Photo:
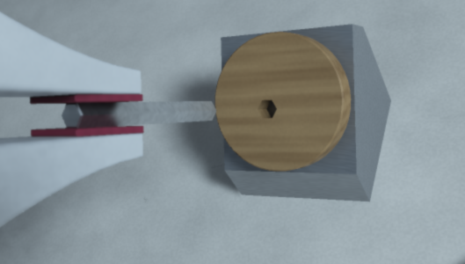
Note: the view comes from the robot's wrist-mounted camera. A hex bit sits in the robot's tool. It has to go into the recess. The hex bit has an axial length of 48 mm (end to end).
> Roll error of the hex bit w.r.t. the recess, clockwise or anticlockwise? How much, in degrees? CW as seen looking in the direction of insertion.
0 degrees

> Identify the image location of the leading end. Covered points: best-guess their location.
(207, 110)

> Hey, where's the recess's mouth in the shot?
(267, 109)

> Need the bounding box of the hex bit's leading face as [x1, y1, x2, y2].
[198, 101, 216, 120]

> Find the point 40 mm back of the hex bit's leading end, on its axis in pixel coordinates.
(99, 114)

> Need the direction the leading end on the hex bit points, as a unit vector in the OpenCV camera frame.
[0.59, -0.02, 0.81]

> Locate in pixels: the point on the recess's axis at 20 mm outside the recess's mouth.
(232, 110)

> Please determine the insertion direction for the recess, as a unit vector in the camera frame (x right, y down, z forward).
[0.59, -0.02, 0.81]

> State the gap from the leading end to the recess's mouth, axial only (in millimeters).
32.2 mm

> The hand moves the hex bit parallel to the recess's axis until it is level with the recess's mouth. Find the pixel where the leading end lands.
(267, 109)
